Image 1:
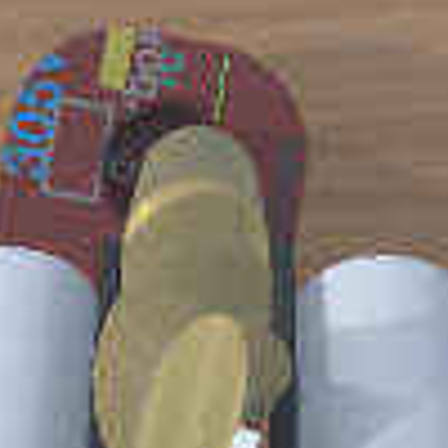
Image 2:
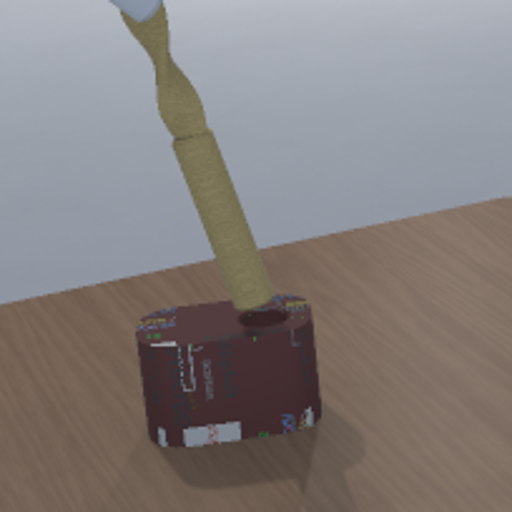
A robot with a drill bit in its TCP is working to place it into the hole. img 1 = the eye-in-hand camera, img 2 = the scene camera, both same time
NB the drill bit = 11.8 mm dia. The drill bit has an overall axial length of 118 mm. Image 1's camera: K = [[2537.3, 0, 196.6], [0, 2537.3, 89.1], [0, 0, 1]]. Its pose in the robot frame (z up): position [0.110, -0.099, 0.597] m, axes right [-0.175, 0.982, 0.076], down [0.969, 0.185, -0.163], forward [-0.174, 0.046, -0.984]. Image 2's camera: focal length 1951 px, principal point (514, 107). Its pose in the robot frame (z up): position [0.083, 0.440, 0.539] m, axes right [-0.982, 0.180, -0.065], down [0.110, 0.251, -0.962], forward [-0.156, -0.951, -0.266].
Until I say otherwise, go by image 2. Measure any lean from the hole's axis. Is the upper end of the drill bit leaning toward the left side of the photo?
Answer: Yes

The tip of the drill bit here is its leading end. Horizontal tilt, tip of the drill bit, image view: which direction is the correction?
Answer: Left

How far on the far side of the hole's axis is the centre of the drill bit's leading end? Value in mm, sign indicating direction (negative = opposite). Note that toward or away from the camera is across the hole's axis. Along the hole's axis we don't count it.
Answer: -3

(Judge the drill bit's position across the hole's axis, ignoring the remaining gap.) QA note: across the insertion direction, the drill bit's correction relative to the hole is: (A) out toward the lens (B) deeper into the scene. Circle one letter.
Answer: B

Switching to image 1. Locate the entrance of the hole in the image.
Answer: (172, 167)

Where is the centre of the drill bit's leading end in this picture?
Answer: (197, 182)

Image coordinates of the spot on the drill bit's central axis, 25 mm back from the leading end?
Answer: (196, 212)

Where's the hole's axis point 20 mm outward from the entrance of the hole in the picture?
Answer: (186, 140)

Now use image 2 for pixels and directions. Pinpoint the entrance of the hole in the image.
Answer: (263, 317)

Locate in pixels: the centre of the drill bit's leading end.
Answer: (256, 303)

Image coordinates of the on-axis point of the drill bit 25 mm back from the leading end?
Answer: (225, 224)

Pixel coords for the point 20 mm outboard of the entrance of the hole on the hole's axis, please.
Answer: (256, 251)

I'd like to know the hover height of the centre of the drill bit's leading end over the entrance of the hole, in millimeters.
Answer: 5 mm

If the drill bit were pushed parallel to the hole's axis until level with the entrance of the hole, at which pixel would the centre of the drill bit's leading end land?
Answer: (258, 321)

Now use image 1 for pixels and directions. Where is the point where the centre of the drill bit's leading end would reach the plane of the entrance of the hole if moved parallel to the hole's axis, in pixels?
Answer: (193, 189)

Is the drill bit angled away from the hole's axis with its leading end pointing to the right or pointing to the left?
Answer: right

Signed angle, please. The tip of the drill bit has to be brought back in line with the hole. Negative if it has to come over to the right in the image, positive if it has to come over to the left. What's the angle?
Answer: 4.4°

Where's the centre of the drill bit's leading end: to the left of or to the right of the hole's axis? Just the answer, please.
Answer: right

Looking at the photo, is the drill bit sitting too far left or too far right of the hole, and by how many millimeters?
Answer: Too far right, 2 mm

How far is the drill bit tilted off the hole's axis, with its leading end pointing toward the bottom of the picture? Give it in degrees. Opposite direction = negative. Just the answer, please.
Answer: -13.5

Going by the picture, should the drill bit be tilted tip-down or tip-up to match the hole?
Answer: tip-down
